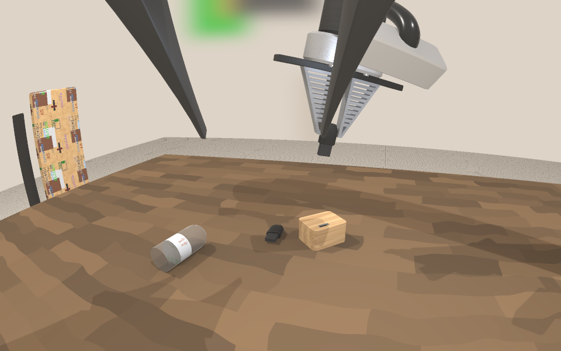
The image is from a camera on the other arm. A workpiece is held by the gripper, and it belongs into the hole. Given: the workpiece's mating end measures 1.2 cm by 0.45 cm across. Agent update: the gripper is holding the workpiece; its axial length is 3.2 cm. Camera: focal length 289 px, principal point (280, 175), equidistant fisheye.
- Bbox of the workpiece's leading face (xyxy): [316, 153, 329, 156]
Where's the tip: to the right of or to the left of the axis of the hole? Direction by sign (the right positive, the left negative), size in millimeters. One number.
-2.1
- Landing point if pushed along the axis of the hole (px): (321, 223)
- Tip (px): (323, 155)
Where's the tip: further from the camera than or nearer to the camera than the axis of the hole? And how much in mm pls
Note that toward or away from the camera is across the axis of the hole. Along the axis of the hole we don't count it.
Can't tell exactly from this view: somewhere between 2.0 mm nearer and 8.0 mm further. I'd look again from closer, or from another side.
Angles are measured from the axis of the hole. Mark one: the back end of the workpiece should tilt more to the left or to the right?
left
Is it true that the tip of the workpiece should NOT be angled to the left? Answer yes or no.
yes
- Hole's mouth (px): (323, 225)
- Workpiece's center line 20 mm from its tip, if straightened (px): (323, 134)
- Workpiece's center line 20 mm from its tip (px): (328, 135)
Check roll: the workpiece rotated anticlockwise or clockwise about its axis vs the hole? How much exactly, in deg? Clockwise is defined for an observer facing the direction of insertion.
Hard to tell from this view: probably between 38° clockwise and 0°. I'd look again from closer, or from another side.
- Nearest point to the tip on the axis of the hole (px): (325, 156)
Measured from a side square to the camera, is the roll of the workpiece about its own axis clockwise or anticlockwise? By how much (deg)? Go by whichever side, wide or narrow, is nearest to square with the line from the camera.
Unclear from this view: probably between 0° and 38° anticlockwise. I'd look again from closer, or from another side.
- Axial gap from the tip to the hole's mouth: 73.3 mm
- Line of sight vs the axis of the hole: 63°
